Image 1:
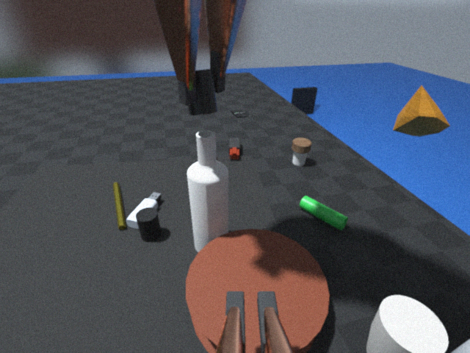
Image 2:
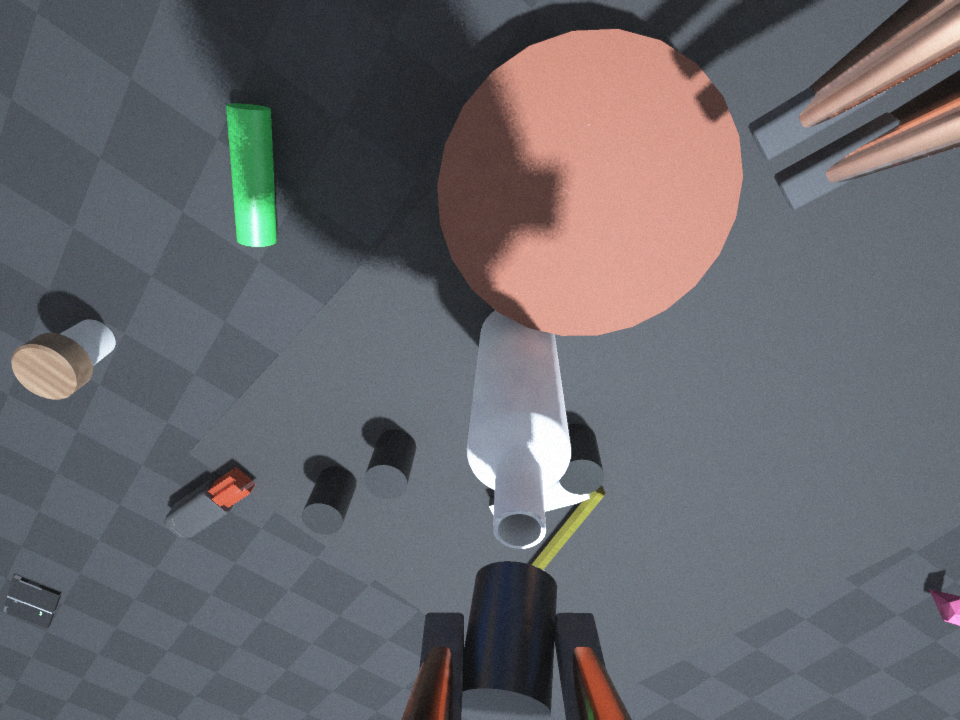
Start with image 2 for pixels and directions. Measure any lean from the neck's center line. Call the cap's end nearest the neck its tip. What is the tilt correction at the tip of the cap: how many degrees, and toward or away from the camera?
13.0° away from the camera

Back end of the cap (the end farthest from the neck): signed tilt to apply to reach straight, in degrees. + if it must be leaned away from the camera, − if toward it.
-13.0°

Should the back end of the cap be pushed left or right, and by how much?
Right, 6.0°

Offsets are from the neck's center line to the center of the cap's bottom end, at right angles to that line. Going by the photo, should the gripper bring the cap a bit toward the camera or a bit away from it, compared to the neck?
A bit toward the camera, 1.7 mm.

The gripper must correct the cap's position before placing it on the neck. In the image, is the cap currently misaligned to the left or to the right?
To the left
